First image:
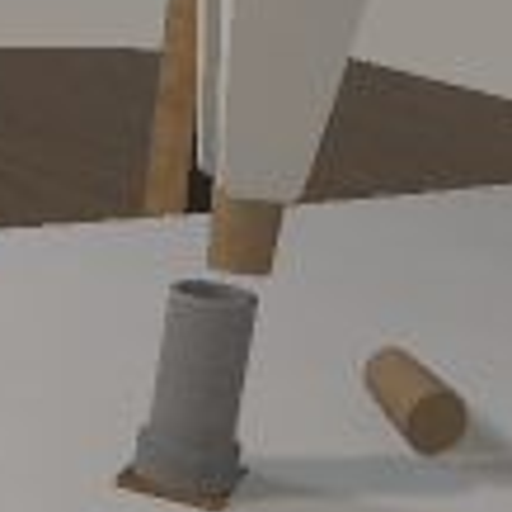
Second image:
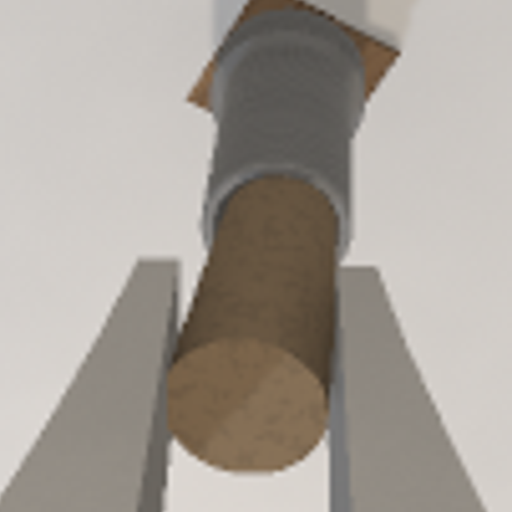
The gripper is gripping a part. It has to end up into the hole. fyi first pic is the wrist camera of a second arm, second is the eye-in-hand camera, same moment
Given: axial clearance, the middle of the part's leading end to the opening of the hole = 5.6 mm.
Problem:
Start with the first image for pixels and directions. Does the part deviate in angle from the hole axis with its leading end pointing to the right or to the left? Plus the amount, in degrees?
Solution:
1 deg right
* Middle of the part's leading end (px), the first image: (238, 269)
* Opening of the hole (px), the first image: (214, 291)
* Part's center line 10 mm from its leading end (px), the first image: (244, 224)
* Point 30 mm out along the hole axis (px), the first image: (235, 156)
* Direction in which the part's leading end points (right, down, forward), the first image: [-0.13, 0.99, 0.00]
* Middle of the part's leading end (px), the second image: (281, 225)
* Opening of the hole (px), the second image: (276, 230)
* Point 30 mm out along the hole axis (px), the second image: (263, 384)
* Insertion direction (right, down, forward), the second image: [0.02, -0.42, 0.91]
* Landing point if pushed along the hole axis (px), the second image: (283, 201)
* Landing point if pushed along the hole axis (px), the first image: (234, 294)
